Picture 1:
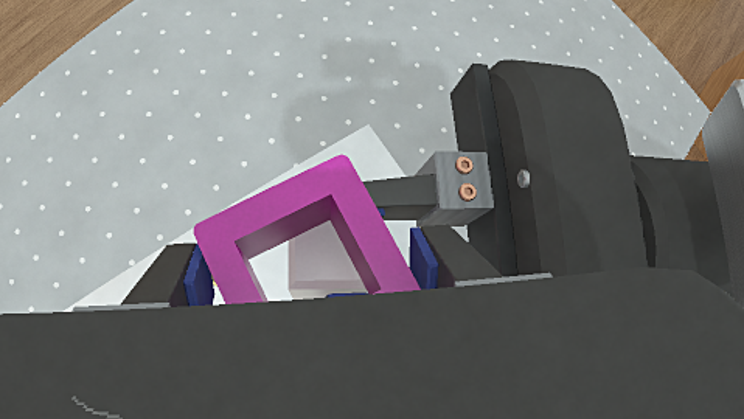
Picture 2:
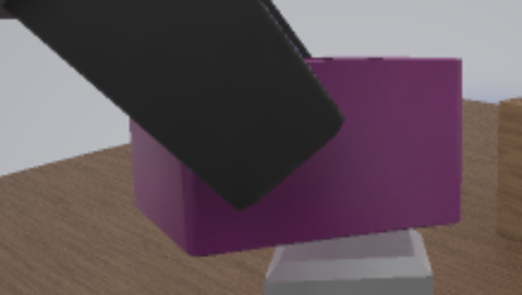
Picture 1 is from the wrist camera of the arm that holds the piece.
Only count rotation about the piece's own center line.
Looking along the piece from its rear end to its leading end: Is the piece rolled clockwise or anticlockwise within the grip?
anticlockwise
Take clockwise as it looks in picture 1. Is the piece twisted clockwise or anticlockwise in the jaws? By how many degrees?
anticlockwise, 23°
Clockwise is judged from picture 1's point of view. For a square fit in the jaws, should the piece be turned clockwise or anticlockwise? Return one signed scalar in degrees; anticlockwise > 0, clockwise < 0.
-23
